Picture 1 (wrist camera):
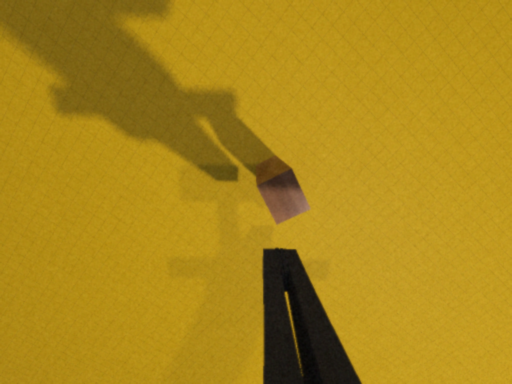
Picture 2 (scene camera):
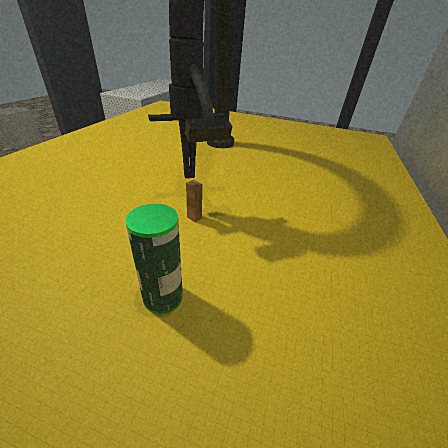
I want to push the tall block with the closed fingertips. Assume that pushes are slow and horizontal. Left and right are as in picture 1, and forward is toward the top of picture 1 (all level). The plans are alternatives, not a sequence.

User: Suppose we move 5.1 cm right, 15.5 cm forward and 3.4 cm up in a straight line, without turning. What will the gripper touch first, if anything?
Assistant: The tall block

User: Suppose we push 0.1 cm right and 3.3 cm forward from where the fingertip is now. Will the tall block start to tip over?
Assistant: Yes

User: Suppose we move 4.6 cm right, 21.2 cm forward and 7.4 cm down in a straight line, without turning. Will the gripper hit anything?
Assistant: Yes.
